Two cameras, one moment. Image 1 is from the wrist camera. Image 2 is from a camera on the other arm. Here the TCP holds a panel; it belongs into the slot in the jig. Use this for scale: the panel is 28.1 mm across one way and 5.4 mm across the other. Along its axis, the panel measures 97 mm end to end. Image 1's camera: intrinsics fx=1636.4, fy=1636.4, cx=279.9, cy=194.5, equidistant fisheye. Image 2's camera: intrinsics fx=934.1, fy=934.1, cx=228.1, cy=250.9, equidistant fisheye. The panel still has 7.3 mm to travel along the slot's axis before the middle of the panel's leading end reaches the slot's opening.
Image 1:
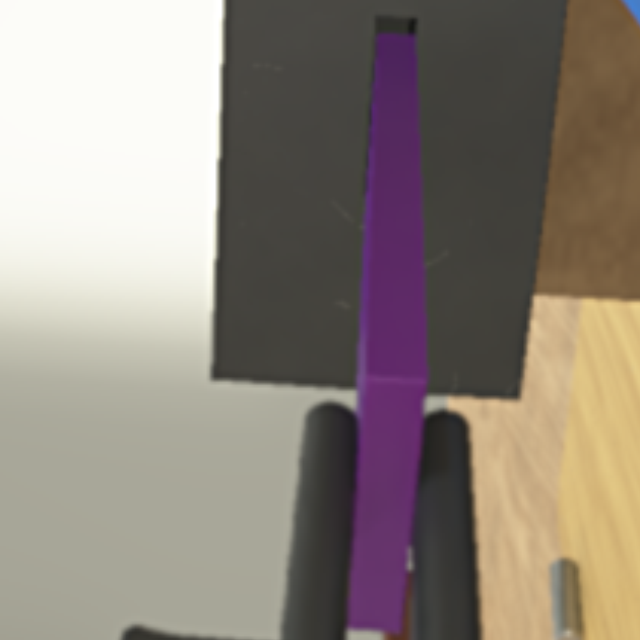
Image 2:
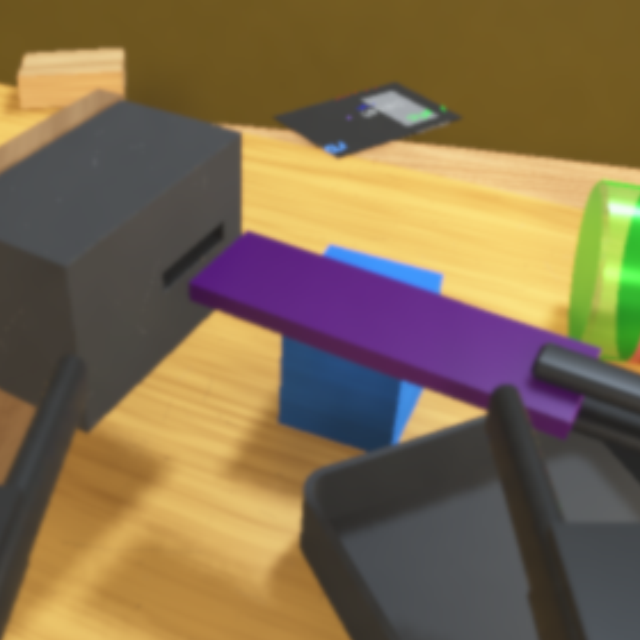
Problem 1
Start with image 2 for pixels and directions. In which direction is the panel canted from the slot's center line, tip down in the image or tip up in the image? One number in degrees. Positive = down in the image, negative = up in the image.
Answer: 0
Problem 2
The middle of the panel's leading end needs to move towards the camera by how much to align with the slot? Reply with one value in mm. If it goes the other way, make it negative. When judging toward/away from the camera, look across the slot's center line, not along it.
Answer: 0.0
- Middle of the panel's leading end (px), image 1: (389, 126)
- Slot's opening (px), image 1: (390, 109)
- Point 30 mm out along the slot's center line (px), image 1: (389, 189)
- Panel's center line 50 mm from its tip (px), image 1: (388, 281)
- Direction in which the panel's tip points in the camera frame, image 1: [0.07, -0.40, 0.92]
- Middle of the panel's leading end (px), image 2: (218, 263)
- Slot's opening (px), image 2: (194, 255)
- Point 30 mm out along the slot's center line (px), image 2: (295, 291)
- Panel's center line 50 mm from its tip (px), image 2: (396, 326)
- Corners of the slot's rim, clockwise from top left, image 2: (163, 273), (223, 221), (224, 239), (164, 292)
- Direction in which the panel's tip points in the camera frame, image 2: [-0.85, -0.29, 0.44]
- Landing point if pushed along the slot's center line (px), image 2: (195, 255)
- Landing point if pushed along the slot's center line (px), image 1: (390, 108)
